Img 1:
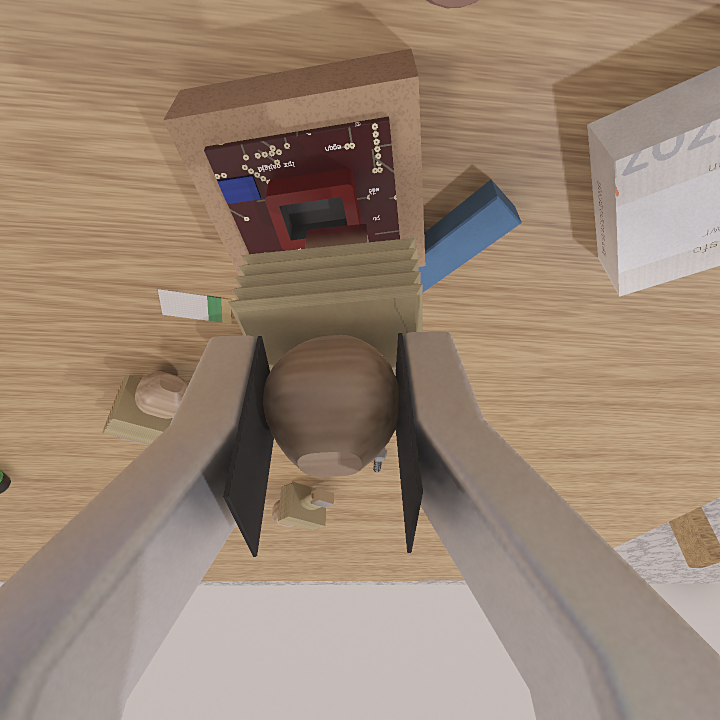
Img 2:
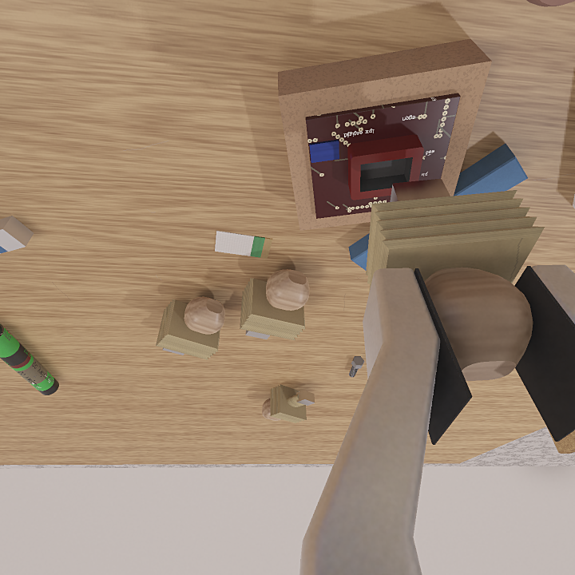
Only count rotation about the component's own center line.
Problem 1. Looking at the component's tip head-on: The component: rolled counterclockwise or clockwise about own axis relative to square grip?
Clockwise

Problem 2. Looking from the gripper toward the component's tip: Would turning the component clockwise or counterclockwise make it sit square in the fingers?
Clockwise

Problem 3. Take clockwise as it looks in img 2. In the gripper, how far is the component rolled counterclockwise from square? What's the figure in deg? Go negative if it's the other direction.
6

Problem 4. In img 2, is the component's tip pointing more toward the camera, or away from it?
Away
